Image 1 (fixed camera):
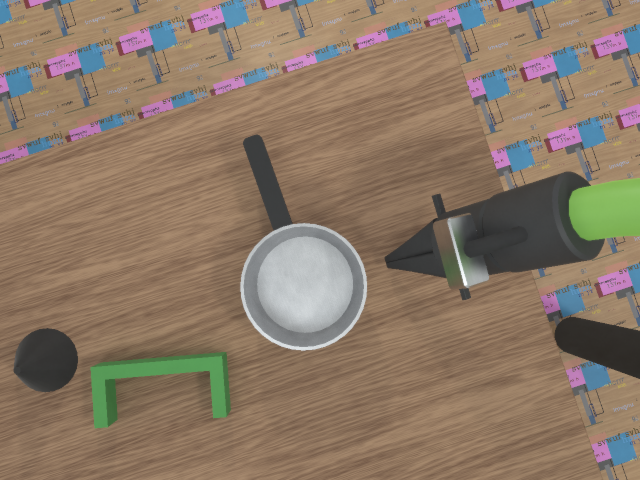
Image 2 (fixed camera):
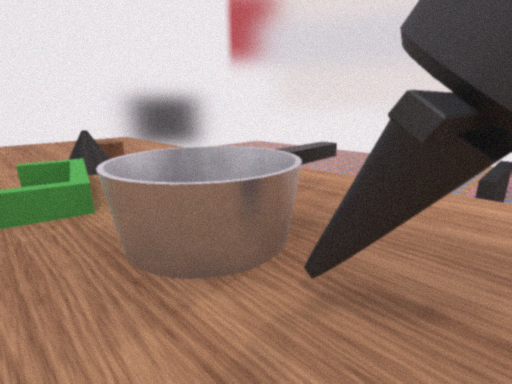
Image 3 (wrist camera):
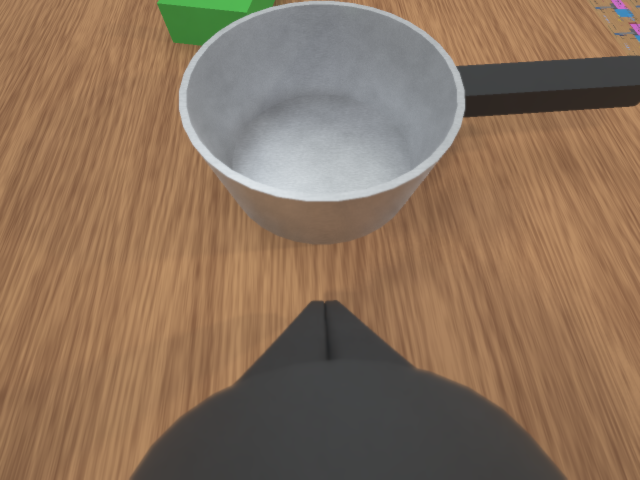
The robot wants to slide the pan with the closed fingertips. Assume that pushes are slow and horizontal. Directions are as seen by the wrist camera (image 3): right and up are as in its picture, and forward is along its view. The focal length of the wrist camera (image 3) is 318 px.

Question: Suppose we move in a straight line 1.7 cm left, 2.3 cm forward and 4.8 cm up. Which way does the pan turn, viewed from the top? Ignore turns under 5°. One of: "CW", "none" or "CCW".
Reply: CW

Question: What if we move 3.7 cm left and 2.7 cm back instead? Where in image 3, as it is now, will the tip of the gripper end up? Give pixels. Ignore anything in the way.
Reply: [231, 321]

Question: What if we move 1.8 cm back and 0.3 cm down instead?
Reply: [325, 322]
